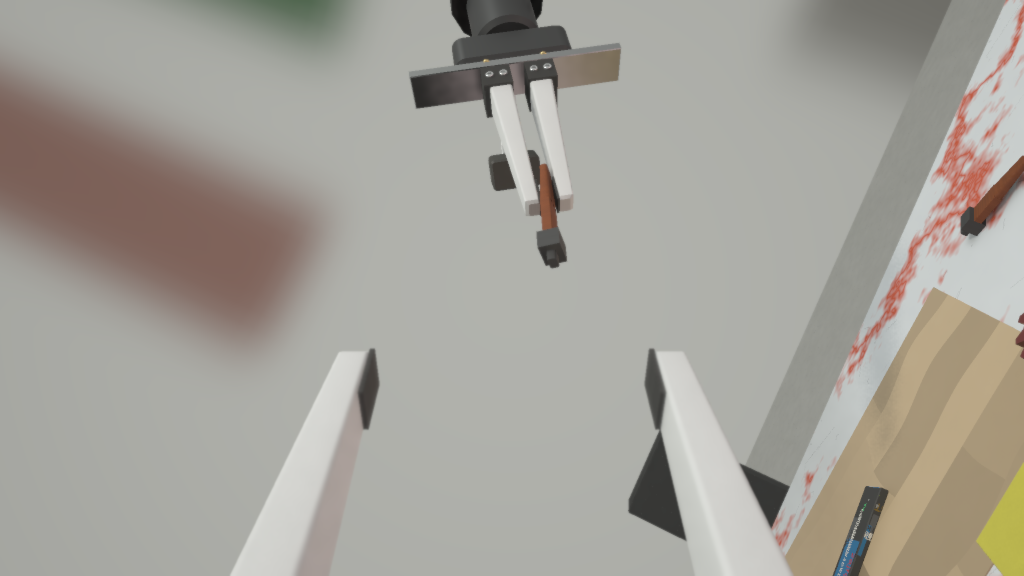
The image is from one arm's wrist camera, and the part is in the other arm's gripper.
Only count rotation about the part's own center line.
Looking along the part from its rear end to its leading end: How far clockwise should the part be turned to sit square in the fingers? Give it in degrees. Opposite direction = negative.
-15
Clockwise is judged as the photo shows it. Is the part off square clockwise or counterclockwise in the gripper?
Counterclockwise
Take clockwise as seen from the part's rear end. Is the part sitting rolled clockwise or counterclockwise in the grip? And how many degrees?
15° clockwise
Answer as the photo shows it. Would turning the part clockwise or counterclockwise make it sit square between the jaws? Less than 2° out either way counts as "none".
Clockwise
